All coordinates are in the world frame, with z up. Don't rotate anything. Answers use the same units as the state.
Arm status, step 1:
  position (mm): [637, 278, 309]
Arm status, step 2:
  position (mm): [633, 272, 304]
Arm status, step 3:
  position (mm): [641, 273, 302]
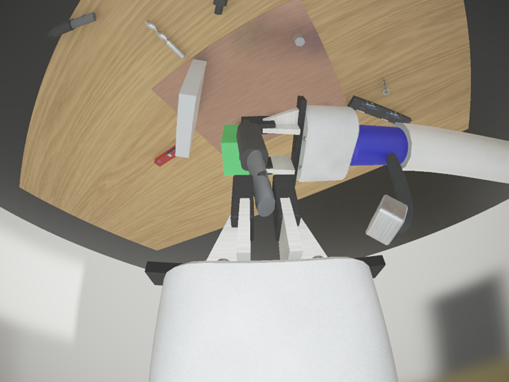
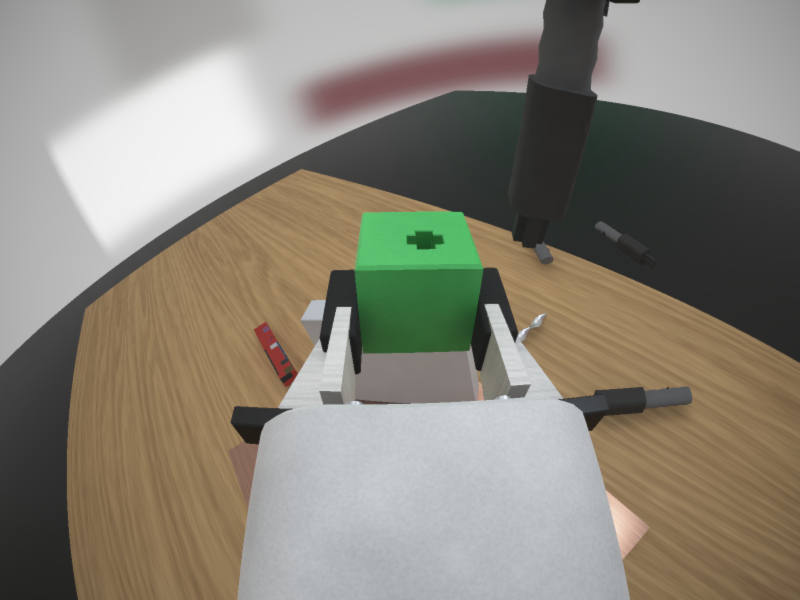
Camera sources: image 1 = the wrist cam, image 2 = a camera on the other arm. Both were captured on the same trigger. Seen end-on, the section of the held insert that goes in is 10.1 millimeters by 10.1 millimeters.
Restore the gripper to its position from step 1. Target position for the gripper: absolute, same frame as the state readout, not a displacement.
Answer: [637, 278, 309]
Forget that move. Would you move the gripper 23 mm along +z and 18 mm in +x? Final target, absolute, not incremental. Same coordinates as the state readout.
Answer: [659, 273, 325]
